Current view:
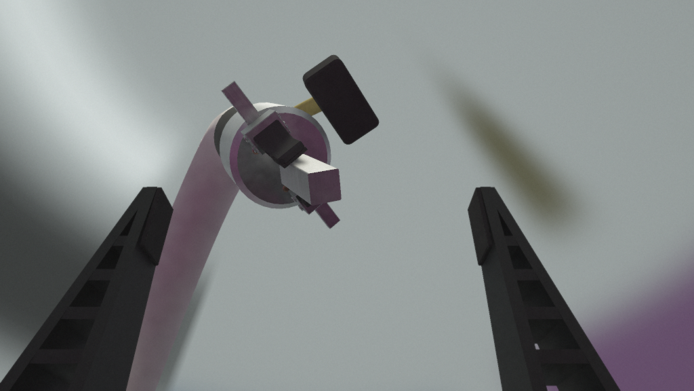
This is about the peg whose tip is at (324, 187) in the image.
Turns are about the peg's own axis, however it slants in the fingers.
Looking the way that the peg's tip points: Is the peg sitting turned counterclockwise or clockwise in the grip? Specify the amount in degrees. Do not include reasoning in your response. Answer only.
31° counterclockwise
